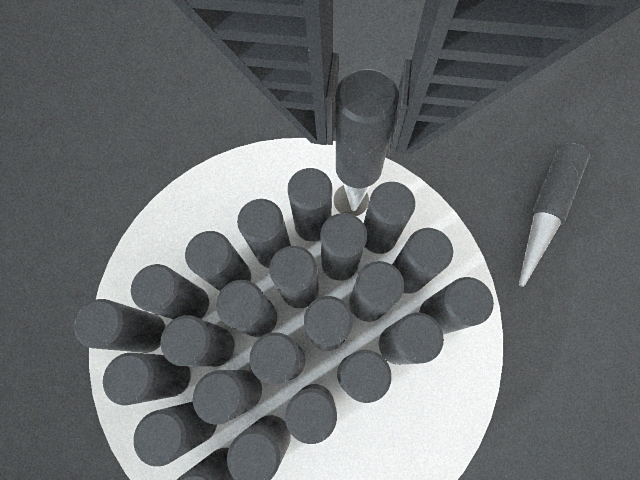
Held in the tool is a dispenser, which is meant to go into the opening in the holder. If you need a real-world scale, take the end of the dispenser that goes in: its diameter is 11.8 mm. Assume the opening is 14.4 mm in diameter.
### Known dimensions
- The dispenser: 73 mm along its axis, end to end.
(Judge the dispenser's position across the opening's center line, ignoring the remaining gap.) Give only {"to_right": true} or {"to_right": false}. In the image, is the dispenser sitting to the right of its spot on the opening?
{"to_right": true}

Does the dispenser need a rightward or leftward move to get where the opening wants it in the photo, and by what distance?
Leftward, 2 mm

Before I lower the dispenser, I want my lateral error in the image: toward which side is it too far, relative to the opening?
The right.

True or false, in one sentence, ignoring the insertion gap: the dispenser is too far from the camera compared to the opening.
False, it is not too far from the camera.

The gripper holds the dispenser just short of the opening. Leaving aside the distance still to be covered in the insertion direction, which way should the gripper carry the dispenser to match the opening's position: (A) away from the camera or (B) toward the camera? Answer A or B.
A
